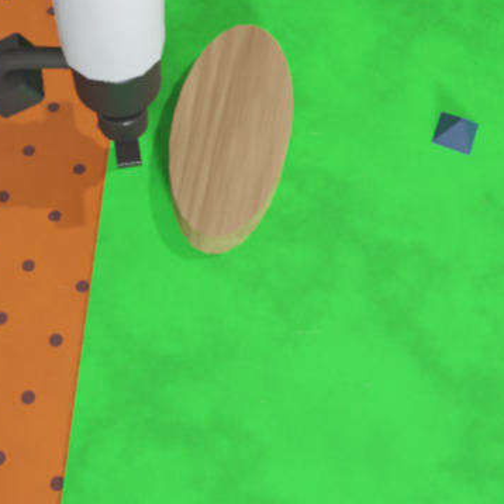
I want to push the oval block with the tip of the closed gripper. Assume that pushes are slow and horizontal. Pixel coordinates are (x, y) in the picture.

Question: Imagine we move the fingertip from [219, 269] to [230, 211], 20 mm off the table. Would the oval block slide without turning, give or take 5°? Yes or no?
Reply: Yes
